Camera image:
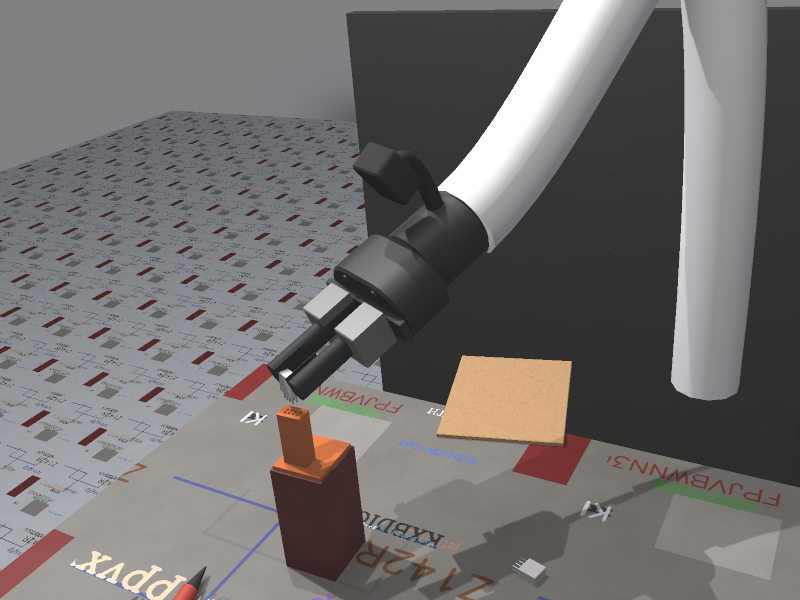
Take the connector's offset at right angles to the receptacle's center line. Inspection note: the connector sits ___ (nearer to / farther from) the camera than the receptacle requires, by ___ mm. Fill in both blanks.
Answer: Farther from, 4.9 mm
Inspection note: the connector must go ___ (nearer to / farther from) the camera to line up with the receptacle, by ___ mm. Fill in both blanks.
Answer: Nearer to, 4.9 mm
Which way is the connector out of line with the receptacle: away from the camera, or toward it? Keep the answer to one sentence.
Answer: It is out of line away from the camera.
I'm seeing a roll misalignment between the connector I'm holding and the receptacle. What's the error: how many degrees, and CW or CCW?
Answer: 24° CW
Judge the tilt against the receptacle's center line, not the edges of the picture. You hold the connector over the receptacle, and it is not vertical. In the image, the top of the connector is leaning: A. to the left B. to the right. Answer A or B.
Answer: B
